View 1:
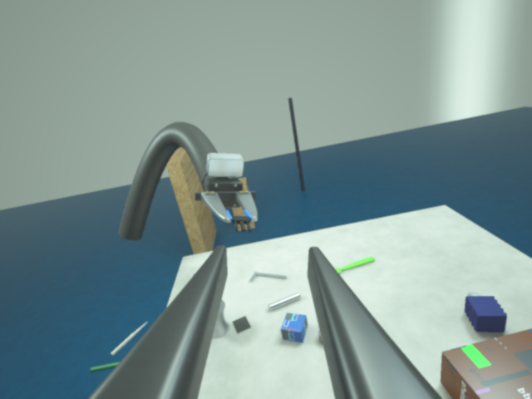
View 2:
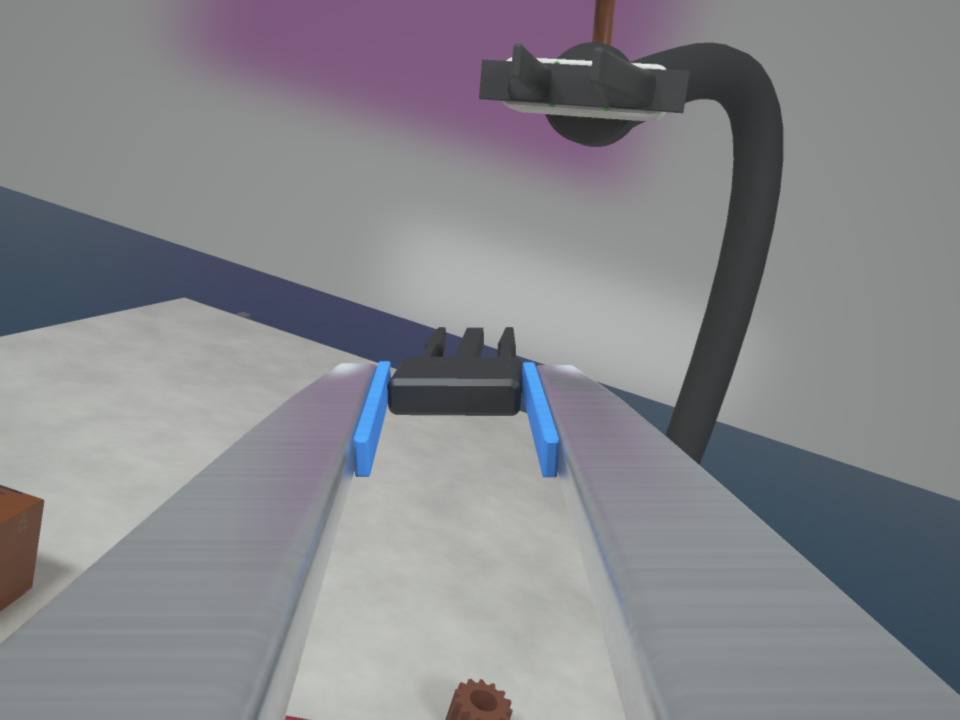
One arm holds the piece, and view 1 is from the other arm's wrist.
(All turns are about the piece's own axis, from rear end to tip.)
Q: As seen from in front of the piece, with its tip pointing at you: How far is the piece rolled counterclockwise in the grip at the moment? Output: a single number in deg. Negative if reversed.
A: -2.4

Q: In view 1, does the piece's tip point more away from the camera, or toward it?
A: Toward
